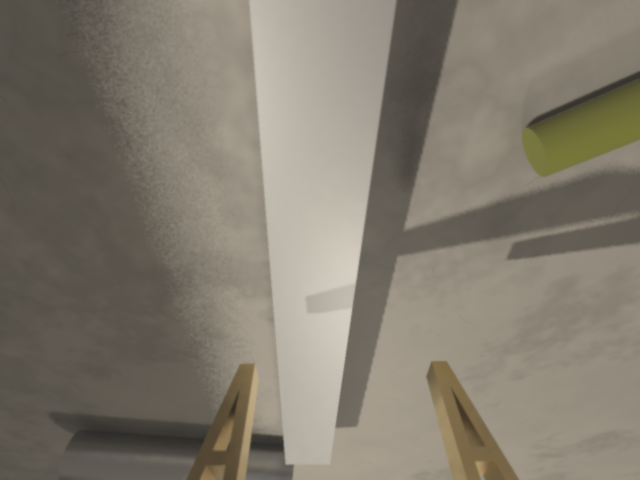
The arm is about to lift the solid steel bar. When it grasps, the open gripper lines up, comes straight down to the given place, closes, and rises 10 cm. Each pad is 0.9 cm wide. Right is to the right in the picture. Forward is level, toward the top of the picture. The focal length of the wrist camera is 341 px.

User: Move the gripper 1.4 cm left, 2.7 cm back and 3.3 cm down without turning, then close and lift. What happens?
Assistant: It's held firmly, and lifts cleanly.

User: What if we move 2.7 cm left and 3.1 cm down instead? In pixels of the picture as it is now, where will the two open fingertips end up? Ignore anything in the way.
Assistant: (199, 300) and (340, 298)

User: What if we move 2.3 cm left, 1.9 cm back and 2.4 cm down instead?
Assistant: (215, 342) and (350, 340)
